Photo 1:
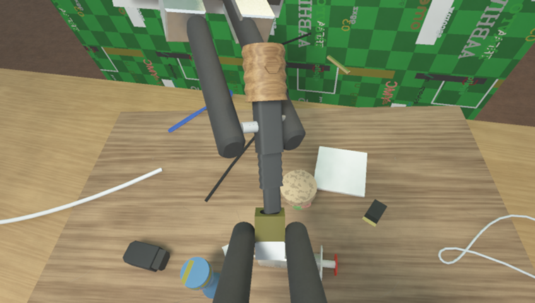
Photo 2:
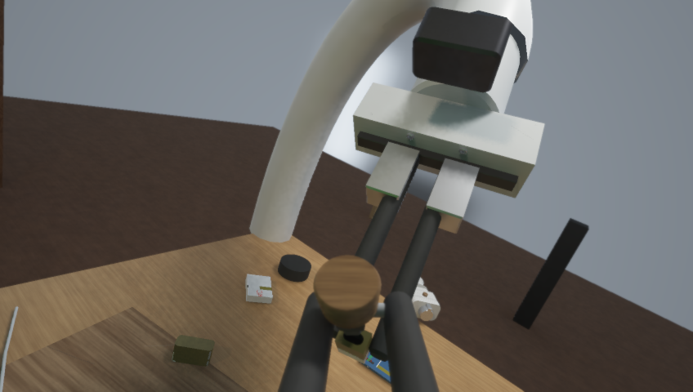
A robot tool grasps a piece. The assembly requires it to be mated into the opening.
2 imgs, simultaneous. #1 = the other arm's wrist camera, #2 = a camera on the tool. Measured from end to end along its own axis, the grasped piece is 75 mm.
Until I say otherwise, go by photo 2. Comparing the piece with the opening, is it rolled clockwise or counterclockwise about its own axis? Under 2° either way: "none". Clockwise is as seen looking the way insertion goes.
counterclockwise
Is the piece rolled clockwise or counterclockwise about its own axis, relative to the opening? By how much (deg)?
counterclockwise, 23°
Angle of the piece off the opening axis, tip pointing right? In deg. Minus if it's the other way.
-1
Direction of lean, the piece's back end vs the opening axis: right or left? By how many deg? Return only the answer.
right, 1°
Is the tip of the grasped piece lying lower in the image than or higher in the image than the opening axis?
higher
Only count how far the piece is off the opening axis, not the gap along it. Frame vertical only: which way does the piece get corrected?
Toward the bottom
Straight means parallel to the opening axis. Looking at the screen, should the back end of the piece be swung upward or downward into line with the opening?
upward
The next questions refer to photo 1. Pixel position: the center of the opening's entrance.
(269, 211)
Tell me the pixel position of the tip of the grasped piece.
(272, 211)
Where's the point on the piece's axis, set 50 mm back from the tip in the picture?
(266, 105)
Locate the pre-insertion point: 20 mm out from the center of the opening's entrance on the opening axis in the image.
(269, 172)
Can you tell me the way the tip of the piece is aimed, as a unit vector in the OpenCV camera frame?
[0.06, 0.98, 0.18]
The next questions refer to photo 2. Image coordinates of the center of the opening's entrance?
(353, 337)
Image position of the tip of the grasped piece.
(352, 330)
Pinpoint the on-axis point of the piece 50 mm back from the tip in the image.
(349, 303)
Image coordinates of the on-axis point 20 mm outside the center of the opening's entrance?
(351, 324)
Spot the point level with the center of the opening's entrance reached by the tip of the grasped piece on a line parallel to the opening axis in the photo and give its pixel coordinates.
(352, 331)
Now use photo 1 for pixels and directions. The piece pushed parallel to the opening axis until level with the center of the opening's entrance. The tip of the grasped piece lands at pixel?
(272, 213)
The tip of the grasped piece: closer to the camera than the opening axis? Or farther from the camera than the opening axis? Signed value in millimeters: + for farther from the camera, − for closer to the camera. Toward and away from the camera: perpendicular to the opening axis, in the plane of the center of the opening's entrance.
-2.1
